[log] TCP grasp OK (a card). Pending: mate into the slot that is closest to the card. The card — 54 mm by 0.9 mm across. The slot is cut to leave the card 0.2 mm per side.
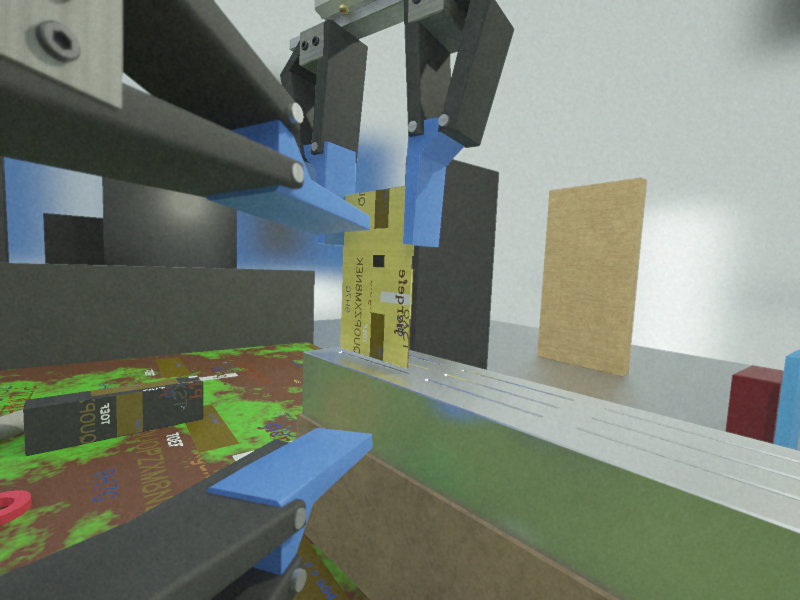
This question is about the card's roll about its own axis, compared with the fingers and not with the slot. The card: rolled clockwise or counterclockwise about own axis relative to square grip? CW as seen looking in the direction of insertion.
clockwise
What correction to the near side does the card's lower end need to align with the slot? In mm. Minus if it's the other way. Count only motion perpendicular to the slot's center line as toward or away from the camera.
0
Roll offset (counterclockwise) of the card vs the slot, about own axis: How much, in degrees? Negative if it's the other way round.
0
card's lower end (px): (371,357)
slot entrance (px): (371,361)
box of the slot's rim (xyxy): [340, 352, 407, 373]
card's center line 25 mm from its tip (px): (372,310)
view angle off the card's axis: 76°
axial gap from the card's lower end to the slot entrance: 2 mm
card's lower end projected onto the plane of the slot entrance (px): (371,361)
